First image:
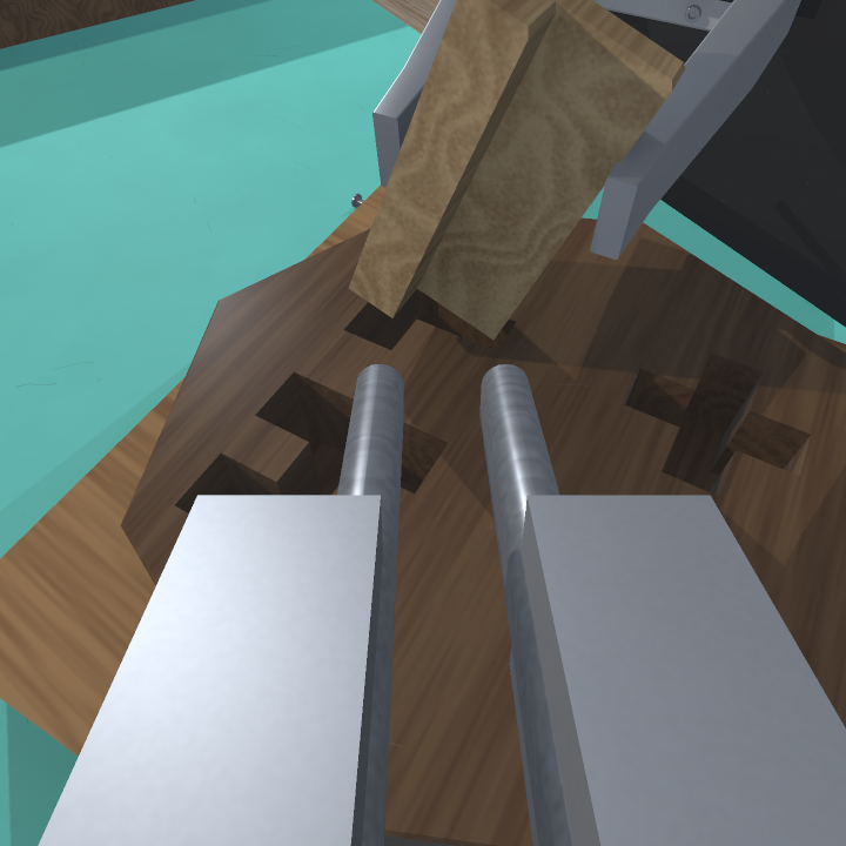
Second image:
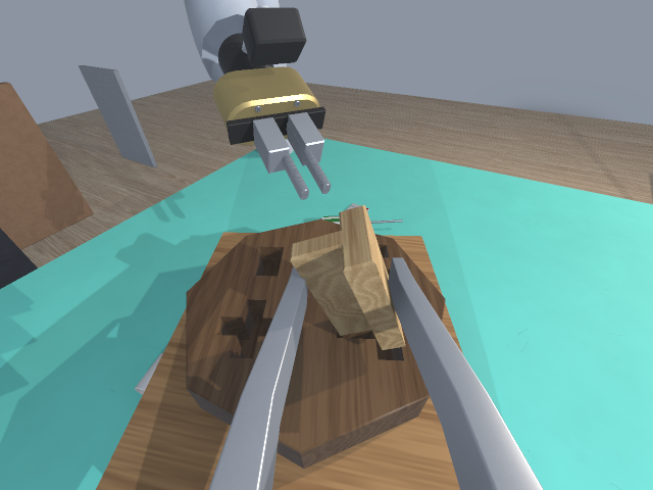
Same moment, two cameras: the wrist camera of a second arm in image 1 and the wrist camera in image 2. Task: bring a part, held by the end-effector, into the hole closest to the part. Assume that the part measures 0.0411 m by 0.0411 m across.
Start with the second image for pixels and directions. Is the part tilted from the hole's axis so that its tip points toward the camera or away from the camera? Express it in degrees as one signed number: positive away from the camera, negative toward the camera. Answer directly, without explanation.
+9
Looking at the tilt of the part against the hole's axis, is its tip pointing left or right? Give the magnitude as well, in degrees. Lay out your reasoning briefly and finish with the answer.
Tip at (369, 323)
50 mm back along its center line: (348, 280)
If it were straight, that would be at (377, 272)
The difference has a component of 27.5 px left
At about 1.78 px/mm, that's 27.5 / 1.78 = 15.4 mm
Its rear end leans asin(15.4 / 50) = 18° that way, so its tip points right
Answer: Right, 18°
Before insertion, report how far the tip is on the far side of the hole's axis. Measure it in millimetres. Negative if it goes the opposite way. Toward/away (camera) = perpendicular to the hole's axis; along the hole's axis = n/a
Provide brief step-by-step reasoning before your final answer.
The second image: tip at (369, 323), hole at (367, 329)
The first image: tip at (441, 291), hole at (442, 310)
Let g be the gap along the axis, d the offset away from the second image's camera, and s the offset to the right in the second image
s ≈ 0.3 mm
In the second image it looks 4.6 mm out along the axis: 0.55 g + 0.84 d = 4.6
In the first image it looks 5.7 mm out along the axis: 0.72 g - 0.54 d + 0.44 s = 5.7
Solving: g = 7.9 mm, d = 0.3 mm
Answer: +0.3
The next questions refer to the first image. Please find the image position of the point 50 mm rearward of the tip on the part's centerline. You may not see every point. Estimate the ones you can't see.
(517, 153)
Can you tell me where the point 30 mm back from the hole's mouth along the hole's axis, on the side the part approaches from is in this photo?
(445, 228)
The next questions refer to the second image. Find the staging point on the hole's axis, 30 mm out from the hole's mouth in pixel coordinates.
(372, 303)
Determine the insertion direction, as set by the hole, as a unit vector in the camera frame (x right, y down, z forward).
[0.00, 0.76, 0.65]
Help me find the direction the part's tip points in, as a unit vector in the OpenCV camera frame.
[0.34, 0.67, 0.66]
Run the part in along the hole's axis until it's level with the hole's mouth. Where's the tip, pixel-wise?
(368, 329)
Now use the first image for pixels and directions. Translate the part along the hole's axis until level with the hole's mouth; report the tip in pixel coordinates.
(440, 310)
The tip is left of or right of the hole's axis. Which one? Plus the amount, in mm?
Left, 0.4 mm
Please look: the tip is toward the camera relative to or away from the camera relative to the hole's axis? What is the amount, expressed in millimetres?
0.0 mm
